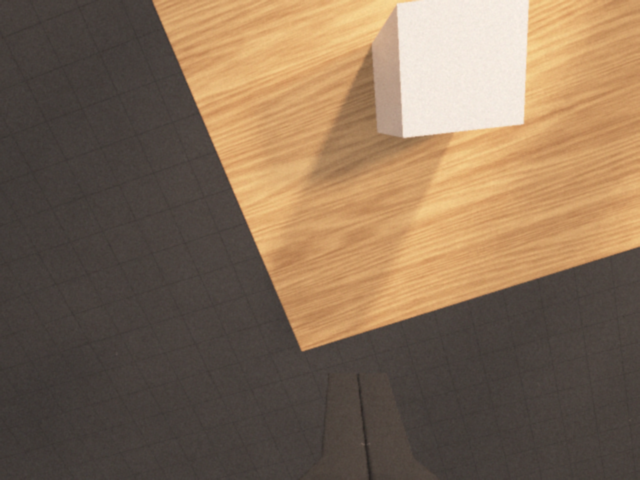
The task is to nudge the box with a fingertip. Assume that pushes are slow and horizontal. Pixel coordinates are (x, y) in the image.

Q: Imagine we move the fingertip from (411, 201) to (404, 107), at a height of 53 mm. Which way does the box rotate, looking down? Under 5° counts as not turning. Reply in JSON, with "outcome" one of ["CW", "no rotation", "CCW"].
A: {"outcome": "CW"}
